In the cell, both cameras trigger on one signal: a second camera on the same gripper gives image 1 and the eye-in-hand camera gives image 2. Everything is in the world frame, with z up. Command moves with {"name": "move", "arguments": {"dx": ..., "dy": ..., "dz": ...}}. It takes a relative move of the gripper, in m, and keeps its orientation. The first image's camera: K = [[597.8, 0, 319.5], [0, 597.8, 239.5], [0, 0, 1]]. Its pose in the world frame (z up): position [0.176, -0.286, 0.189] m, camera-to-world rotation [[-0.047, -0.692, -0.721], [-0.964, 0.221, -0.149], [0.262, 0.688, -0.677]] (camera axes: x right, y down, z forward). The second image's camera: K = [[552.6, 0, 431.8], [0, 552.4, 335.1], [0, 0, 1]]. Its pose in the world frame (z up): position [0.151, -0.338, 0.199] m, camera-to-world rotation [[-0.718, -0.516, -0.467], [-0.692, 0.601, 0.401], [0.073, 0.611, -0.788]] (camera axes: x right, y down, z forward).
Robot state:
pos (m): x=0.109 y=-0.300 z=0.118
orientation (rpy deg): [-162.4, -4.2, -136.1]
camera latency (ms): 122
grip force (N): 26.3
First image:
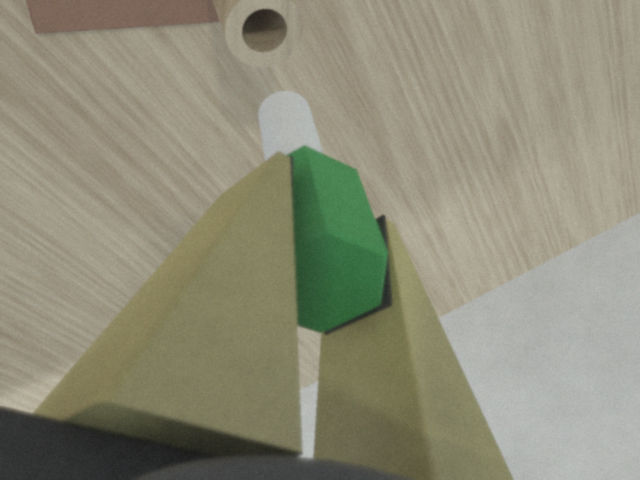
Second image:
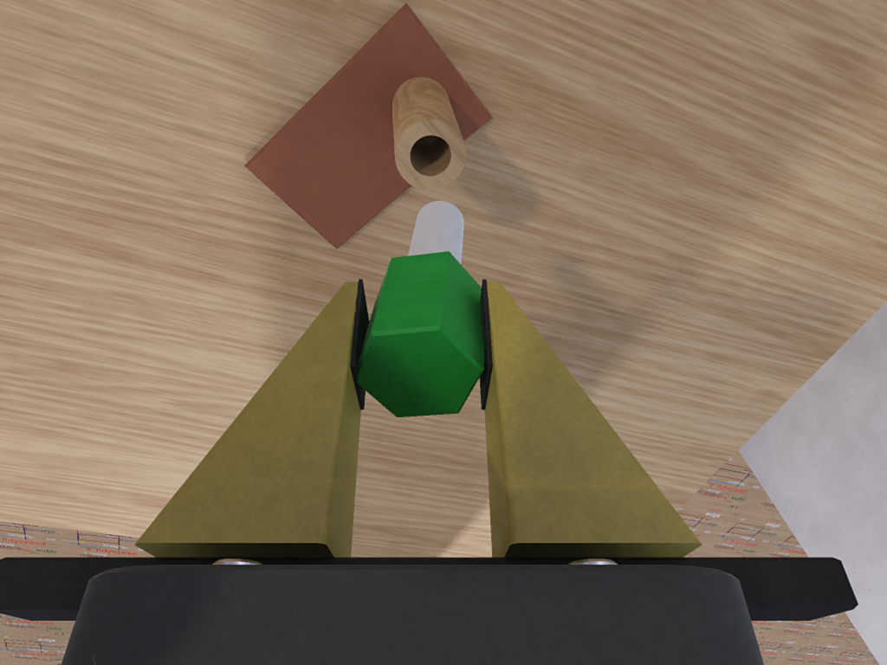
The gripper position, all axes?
x=0.109 y=-0.300 z=0.118

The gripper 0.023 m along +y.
{"name": "move", "arguments": {"dx": 0.000, "dy": 0.023, "dz": 0.000}}
